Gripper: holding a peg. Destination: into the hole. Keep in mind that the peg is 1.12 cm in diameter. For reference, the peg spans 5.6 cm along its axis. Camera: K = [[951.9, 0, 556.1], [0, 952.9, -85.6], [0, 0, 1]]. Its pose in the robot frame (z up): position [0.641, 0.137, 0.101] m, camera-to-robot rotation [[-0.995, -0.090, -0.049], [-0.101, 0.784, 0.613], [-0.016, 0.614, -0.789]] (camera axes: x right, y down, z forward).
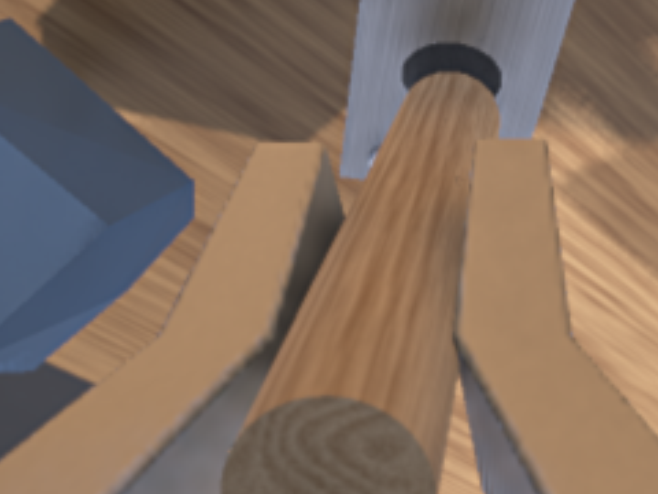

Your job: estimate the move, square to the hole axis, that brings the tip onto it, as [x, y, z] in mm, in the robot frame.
[0.3, -1.9, 0.0]
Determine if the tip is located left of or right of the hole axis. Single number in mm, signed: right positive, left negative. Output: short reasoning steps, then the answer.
Tip at (449,121), hole at (451,77)
Gap along the axis ≈ 4.7 mm
Pushed straight in, it lands at (454,89)
Its miss has a component of 3.8 px right
Scale that way ≈ 8.82 px/mm
Offset = 3.8 / 8.82 = 0.4 mm
Final answer: +0.4
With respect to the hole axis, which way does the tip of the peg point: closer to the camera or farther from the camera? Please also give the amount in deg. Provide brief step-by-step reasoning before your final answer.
If it were straight, the peg would be seen about 51° from end-on
It's seen about 21° from end-on
Its back end leans 51 - 21 = 30° closer to the camera, so its tip points farther from the camera
Final answer: Farther, 30°
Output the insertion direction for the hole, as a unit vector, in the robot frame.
[0.00, 0.00, -1.00]
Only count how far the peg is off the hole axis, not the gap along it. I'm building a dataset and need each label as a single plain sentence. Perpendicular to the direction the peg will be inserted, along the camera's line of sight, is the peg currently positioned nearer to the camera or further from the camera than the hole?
It is positioned further from the camera.
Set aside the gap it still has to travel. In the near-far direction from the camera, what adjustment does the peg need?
Move it nearer the camera.
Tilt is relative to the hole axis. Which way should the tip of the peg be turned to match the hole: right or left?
Left
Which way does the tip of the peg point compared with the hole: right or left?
Right
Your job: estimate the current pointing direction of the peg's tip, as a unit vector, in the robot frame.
[-0.04, 0.51, -0.86]
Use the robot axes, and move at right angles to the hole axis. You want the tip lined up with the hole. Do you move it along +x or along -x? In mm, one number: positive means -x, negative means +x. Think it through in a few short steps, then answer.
Move right ≈ -0.4 mm, along [-1.00, 0.06, 0.00]
Move farther from the camera ≈ -1.8 mm, along [0.06, 1.00, 0.00]
x: -0.4 × -1.0 + -1.8 × 0.06 = 0.3 mm
Final answer: -0.3
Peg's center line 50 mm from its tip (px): (354,414)
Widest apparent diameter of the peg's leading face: 101 px
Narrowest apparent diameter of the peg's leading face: 97 px
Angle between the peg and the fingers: 28°
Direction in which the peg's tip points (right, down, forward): [0.00, -0.13, 0.99]
